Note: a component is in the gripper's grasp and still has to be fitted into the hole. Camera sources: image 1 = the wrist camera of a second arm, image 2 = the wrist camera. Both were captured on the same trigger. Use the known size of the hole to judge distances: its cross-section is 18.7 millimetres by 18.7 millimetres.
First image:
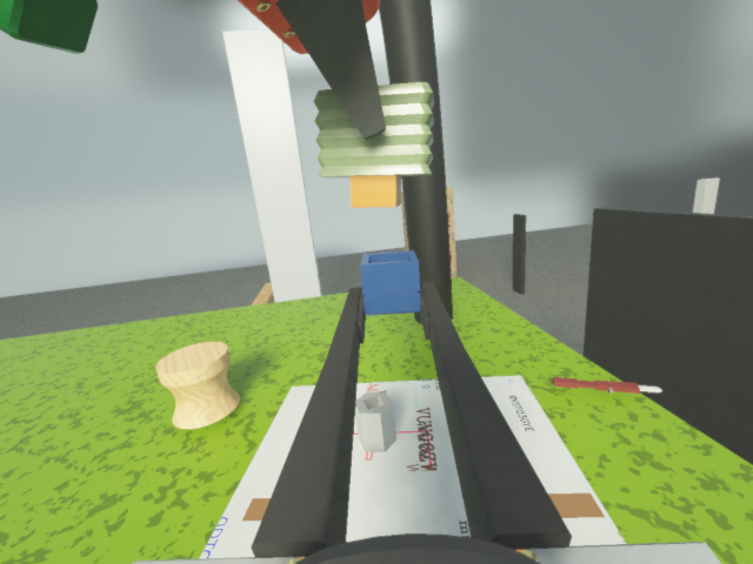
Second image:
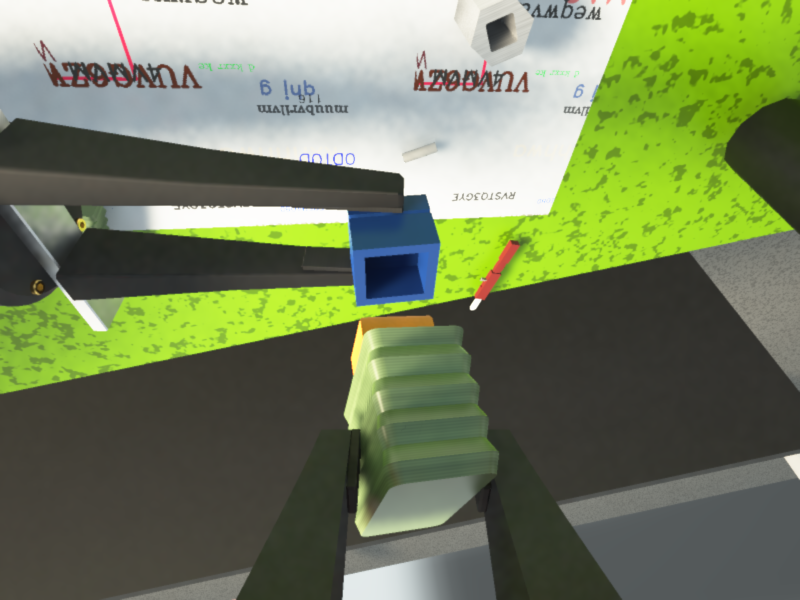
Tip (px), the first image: (377, 206)
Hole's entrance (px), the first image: (388, 257)
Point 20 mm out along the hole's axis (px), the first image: (385, 213)
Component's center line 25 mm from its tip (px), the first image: (376, 144)
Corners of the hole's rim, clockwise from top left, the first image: (369, 254), (407, 252), (410, 260), (367, 263)
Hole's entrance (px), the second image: (396, 276)
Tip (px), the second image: (389, 335)
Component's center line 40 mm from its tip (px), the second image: (417, 490)
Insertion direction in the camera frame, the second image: [-0.16, -0.77, 0.62]
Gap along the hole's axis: 23.7 mm
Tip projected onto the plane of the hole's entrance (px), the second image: (378, 270)
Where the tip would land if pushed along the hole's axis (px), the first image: (381, 260)

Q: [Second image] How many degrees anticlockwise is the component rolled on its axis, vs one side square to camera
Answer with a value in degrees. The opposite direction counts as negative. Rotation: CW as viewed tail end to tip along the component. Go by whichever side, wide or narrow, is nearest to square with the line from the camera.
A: -15.6

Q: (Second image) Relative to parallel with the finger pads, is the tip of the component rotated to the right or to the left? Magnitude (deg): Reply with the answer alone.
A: Left, 9.1°

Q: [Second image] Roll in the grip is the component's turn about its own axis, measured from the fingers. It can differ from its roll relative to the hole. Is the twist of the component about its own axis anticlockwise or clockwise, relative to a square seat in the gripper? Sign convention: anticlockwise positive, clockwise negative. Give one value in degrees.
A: -9.6

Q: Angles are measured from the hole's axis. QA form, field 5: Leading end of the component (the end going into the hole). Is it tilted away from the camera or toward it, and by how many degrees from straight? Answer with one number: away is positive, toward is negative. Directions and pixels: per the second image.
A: -3.3°

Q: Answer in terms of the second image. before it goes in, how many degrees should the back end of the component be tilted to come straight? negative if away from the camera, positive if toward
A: +3.3°

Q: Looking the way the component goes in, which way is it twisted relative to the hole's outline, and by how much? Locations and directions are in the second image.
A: Clockwise, 9.1°

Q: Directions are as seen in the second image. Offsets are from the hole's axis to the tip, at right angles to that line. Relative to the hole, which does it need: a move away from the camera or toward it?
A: away

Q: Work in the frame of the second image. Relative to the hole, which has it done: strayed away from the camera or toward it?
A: toward

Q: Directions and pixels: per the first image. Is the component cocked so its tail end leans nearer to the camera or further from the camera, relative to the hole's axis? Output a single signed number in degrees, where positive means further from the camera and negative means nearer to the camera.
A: 0.8

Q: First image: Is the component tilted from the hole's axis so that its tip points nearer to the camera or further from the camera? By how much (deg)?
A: Nearer, 0.8°

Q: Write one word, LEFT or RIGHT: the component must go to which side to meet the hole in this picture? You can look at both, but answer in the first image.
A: RIGHT
